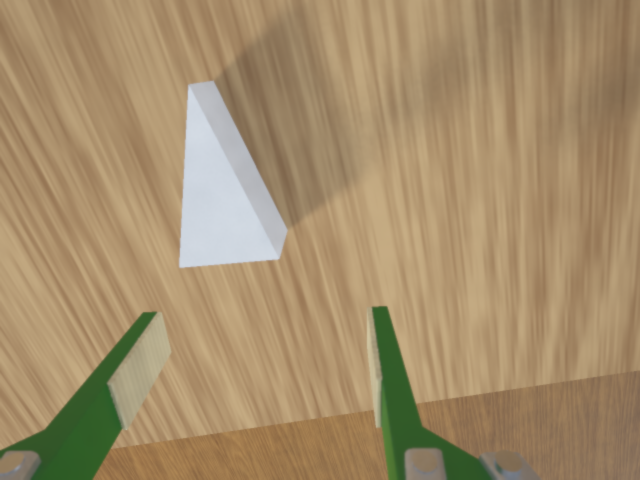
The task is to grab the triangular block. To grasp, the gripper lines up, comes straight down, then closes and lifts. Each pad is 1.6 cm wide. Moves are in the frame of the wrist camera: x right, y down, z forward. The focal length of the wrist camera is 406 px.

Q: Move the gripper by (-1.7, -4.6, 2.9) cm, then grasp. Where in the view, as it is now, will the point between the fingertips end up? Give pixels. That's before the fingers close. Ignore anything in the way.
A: (233, 198)

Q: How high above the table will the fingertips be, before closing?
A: 1.7 cm

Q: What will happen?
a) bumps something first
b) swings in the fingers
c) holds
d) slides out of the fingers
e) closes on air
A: c
